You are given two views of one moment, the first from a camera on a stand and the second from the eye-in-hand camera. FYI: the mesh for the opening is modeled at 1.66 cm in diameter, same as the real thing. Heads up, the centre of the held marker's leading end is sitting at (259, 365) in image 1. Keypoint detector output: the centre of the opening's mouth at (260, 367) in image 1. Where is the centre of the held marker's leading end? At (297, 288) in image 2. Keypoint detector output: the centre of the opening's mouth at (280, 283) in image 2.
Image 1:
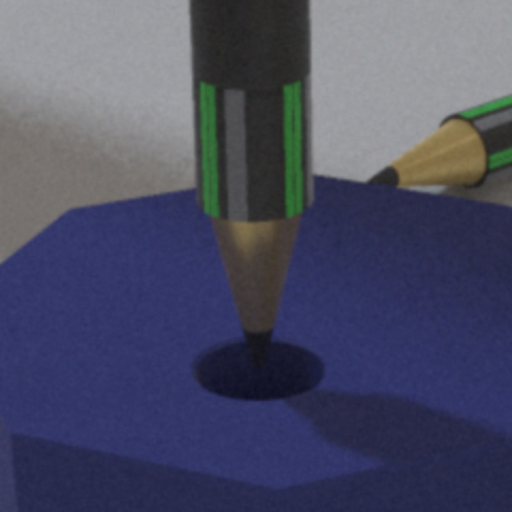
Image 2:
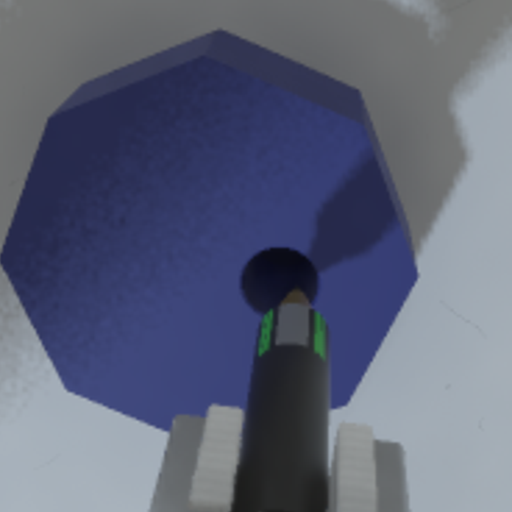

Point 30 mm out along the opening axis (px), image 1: (254, 148)
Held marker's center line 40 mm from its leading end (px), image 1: (251, 64)
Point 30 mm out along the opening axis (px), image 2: (272, 347)
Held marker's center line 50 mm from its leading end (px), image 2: (287, 408)
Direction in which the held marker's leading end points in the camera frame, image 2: [0.09, -0.45, 0.89]
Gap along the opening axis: 2.3 mm
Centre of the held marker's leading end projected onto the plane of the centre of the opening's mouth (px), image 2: (297, 284)
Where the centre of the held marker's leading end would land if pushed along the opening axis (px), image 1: (259, 381)
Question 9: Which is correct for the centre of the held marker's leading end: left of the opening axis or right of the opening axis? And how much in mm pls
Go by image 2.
Right, 3.8 mm
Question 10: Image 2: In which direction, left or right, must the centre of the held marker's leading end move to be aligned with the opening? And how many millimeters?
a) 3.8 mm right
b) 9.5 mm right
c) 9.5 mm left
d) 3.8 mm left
d
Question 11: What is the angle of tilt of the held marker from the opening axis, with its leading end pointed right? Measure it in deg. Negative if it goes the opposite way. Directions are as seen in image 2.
0
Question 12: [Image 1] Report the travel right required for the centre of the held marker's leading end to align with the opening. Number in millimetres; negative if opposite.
0.1
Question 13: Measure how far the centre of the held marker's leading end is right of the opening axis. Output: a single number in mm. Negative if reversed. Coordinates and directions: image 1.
-0.1
